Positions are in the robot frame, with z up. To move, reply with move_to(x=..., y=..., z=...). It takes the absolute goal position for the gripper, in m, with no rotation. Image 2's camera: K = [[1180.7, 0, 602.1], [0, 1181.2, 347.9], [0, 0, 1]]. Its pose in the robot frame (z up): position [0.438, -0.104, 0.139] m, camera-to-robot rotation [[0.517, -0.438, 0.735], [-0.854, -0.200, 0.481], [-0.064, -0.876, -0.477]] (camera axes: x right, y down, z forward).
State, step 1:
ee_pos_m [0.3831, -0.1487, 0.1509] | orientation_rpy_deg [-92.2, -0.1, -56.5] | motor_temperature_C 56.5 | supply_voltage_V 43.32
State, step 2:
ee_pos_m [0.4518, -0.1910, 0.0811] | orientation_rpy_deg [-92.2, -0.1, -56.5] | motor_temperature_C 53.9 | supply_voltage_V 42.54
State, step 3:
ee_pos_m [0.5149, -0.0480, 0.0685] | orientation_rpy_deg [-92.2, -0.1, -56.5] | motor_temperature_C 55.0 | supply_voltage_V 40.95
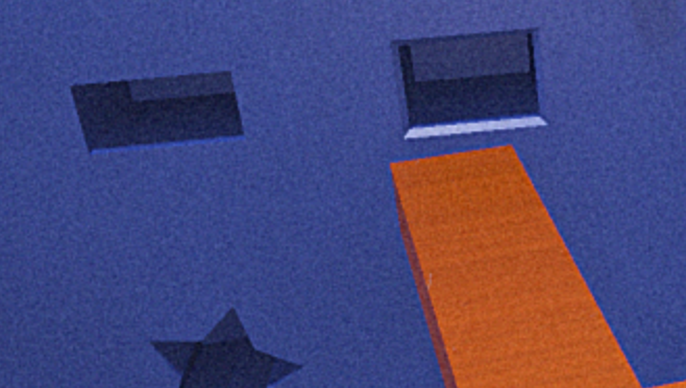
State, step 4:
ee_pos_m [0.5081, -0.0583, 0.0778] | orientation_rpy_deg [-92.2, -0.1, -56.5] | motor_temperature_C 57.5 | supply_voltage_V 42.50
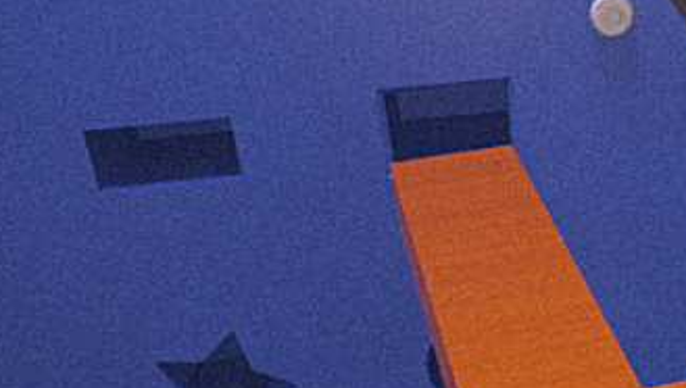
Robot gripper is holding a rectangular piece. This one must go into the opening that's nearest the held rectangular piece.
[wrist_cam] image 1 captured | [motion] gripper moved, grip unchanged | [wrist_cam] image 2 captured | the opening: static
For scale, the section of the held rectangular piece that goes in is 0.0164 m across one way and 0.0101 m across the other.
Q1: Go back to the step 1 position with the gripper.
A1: move_to(x=0.3831, y=-0.1487, z=0.1509)

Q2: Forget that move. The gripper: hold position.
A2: move_to(x=0.5081, y=-0.0583, z=0.0778)
